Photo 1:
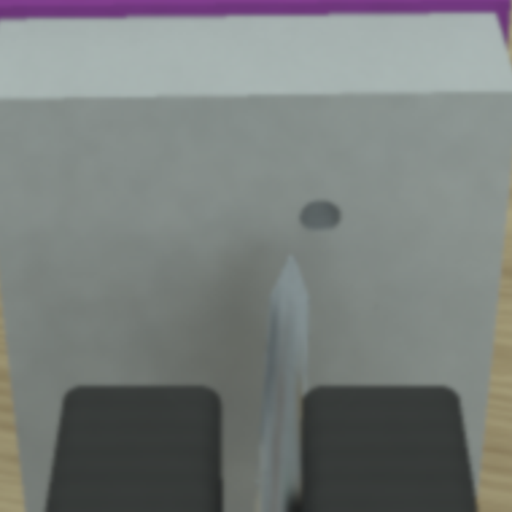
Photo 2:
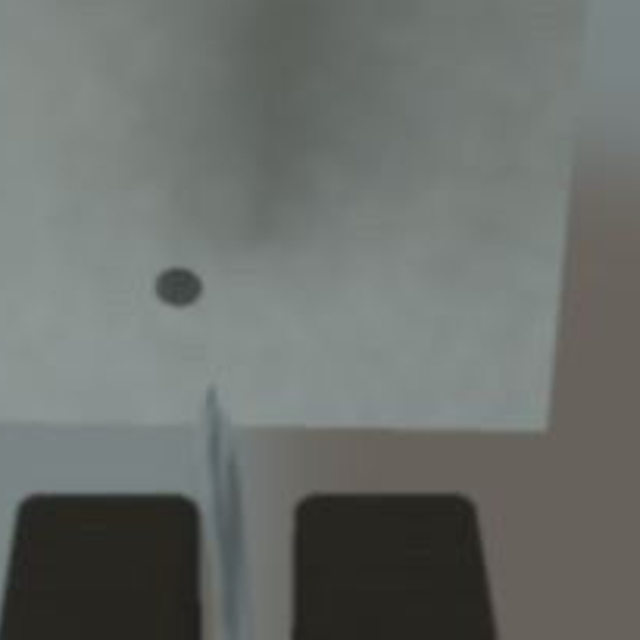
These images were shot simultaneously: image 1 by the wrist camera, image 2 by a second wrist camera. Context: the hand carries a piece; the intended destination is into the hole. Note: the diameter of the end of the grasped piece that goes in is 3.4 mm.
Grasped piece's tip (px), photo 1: (291, 257)
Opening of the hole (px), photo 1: (320, 216)
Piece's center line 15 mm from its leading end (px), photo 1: (284, 394)
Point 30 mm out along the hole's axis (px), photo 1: (345, 489)
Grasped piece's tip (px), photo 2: (212, 388)
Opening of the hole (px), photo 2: (178, 287)
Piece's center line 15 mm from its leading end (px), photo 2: (220, 537)
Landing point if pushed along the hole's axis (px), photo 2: (216, 317)
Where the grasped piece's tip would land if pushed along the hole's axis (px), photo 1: (287, 193)

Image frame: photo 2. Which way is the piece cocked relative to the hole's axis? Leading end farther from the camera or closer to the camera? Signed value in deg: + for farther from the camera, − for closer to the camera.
1

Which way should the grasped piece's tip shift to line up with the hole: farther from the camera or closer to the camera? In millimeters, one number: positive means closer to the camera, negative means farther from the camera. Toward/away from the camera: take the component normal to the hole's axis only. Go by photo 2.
3

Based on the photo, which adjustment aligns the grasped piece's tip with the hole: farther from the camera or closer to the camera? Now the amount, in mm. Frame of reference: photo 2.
3 mm closer

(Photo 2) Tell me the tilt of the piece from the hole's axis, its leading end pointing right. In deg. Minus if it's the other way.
-5

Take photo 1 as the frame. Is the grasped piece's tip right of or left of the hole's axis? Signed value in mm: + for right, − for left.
-3

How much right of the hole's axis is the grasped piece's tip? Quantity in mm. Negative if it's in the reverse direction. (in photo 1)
-3
